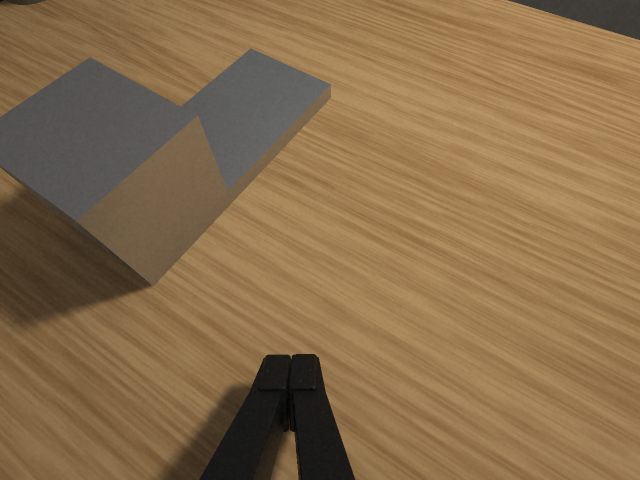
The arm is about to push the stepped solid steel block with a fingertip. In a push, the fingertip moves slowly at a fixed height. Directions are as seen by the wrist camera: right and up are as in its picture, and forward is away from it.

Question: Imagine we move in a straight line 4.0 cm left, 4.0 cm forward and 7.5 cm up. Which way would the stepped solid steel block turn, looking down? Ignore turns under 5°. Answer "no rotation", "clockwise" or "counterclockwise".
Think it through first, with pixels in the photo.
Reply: The push goes from (292, 374) to (210, 174).
In the photo, it goes mostly up.
The center of mass is at (155, 160). Projected to the push's height, it's at (163, 172).
The push's line passes right of the center of mass.
Pushing up, right of the center of mass, turns it counterclockwise.
Answer: counterclockwise

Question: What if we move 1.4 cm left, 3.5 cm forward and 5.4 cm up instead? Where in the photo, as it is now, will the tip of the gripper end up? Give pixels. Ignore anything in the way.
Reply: (266, 219)

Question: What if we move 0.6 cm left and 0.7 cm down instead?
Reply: (275, 395)
